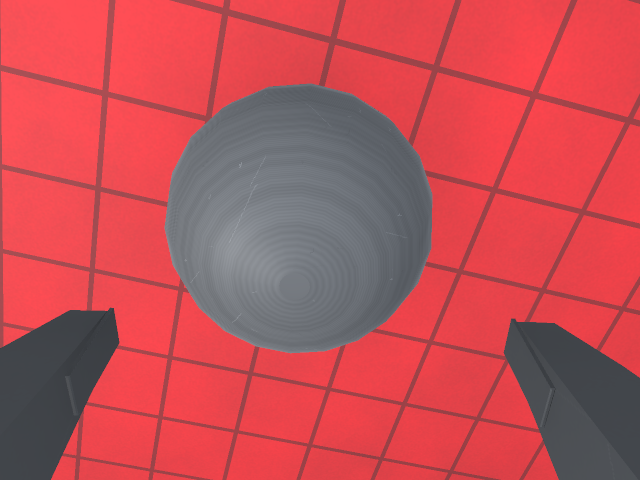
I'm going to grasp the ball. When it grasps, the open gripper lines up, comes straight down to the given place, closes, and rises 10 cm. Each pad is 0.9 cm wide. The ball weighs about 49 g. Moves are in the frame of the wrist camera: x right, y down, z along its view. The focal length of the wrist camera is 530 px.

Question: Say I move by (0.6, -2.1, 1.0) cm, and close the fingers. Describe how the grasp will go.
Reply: It's held firmly, and lifts cleanly.

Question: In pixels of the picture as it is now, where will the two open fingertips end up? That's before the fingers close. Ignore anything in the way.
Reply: (160, 226) and (516, 236)
